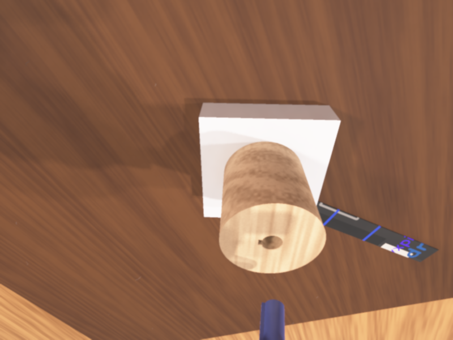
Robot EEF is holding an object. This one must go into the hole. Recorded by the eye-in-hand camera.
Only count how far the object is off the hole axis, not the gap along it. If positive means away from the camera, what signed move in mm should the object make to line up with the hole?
-16.0 mm
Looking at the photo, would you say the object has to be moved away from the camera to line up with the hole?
No
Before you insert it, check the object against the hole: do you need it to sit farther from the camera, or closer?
Closer
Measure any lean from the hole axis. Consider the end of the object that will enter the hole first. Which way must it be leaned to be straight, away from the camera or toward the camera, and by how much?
Toward the camera, 11°
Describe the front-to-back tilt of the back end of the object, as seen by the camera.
Leaning toward the camera
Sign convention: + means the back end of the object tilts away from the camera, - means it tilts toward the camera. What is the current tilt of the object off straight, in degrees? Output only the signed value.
-11
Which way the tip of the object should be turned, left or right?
It should be turned to the left.
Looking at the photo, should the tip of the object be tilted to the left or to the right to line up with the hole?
To the left.
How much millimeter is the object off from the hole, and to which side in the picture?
2.0 mm to the left
